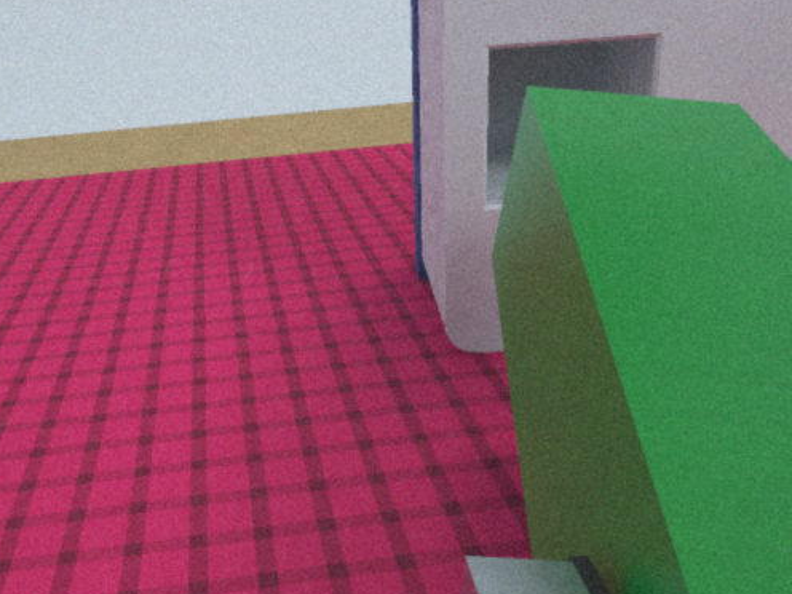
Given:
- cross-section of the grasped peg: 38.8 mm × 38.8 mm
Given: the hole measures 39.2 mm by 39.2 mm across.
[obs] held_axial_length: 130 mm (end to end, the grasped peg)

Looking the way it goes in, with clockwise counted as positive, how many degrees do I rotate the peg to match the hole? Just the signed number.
-8

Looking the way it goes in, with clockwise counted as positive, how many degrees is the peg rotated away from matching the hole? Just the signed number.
+8

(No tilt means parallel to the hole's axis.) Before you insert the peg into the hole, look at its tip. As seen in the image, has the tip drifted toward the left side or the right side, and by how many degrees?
The right side, 6 degrees

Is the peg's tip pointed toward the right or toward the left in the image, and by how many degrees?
Toward the right, 6°

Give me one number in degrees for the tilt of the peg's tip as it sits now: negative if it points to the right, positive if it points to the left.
-6°

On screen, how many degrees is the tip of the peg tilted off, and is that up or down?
11°, up

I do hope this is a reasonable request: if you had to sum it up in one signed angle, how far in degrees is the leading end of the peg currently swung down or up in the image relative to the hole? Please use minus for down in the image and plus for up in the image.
+11°

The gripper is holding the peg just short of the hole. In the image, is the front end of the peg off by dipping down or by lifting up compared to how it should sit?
up

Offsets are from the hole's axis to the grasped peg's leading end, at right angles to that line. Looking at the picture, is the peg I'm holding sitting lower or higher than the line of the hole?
lower

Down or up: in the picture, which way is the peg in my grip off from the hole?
down

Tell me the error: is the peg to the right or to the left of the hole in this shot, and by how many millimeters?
To the left, 3.0 millimeters
